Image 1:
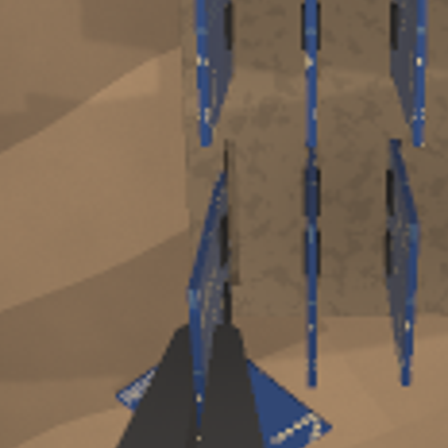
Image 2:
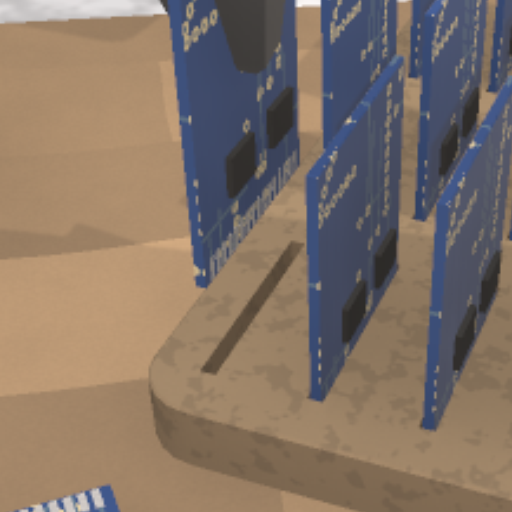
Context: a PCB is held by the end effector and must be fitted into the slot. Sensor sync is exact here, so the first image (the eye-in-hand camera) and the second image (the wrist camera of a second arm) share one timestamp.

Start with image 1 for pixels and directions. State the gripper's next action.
It's lined up and straight, so guide it straight in.
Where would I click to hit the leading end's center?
x=225, y=250
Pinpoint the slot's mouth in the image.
x=232, y=216
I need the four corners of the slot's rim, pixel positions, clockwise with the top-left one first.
x=223, y=139, x=235, y=140, x=240, y=286, x=229, y=285
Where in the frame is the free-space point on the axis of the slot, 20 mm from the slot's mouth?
x=222, y=262
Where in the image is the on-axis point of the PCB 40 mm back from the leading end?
x=201, y=371
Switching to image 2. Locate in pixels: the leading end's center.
x=251, y=222
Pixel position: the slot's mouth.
x=256, y=303
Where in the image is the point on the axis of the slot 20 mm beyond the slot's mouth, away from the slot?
x=249, y=195
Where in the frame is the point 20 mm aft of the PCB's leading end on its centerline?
x=244, y=102
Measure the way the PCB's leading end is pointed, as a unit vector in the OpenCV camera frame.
[-0.02, 0.75, 0.66]
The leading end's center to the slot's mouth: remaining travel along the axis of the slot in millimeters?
15.2 mm
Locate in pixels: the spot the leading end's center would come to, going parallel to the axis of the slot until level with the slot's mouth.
x=256, y=303
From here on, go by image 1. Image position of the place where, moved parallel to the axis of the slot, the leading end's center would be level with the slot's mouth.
x=232, y=215
